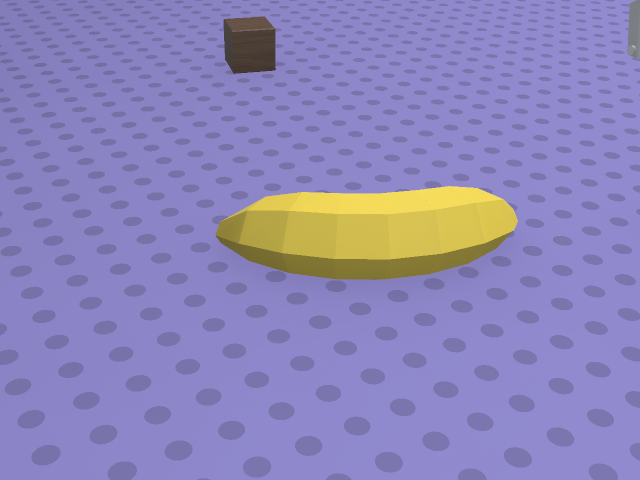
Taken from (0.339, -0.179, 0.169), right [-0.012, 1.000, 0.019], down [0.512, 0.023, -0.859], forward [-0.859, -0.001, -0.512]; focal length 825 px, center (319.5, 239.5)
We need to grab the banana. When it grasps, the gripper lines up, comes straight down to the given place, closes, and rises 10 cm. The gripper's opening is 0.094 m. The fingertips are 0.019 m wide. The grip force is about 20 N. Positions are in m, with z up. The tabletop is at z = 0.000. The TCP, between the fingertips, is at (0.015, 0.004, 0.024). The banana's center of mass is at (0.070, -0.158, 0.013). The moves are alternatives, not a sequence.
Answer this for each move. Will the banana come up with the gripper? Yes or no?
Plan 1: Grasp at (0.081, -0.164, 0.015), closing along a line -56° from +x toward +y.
No
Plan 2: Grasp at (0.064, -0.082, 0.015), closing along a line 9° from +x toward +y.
No
